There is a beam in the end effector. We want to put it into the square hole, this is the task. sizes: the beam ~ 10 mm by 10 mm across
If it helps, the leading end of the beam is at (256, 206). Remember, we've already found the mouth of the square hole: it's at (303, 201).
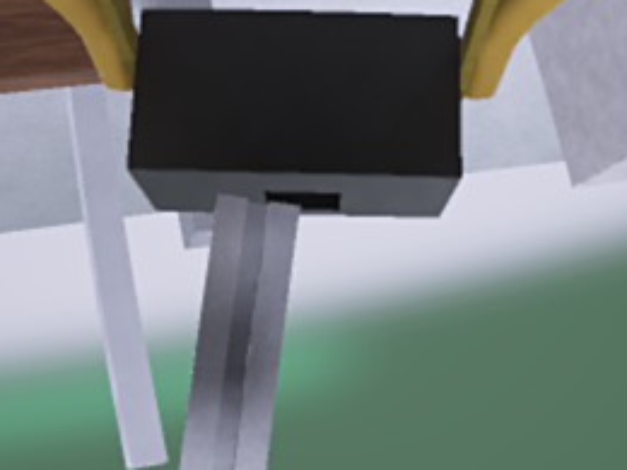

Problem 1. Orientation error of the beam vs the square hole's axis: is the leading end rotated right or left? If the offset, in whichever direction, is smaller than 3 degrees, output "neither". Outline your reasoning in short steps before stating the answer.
Leading end at (256, 206)
30 mm back along its center line: (223, 446)
If it were straight, that would be at (248, 449)
The difference has a component of 25.0 px left
At about 8.25 px/mm, that's 25.0 / 8.25 = 3.0 mm
Its rear end leans asin(3.0 / 30) = 6° that way, so its leading end points right
Answer: Right
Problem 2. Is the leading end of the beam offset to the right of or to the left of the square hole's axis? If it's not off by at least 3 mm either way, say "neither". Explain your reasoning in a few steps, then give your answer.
Leading end at (256, 206), square hole at (303, 201)
Gap along the axis ≈ 6.4 mm
Pushed straight in, it lands at (258, 157)
Its miss has a component of 45.8 px left
Scale that way ≈ 7.26 px/mm
Offset = 45.8 / 7.26 = 6.3 mm
Answer: Left
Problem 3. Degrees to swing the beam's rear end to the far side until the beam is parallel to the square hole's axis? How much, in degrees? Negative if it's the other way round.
-4
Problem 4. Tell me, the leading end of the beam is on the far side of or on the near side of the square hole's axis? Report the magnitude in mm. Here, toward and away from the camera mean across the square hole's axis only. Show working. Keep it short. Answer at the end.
Leading end at (256, 206), square hole at (303, 201)
Gap along the axis ≈ 6.4 mm
Pushed straight in, it lands at (258, 157)
Its miss has a component of 42.1 px to the near side
Scale that way ≈ 1.86 px/mm
Offset = 42.1 / 1.86 = 22.6 mm
Answer: 22.6 mm to the near side
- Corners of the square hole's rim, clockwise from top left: (263, 190), (341, 192), (339, 210), (267, 208)
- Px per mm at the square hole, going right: 6.7
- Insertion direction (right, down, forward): [0.02, -0.97, 0.24]
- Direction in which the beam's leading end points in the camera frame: [0.12, -0.98, 0.18]
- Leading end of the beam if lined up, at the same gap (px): (301, 243)
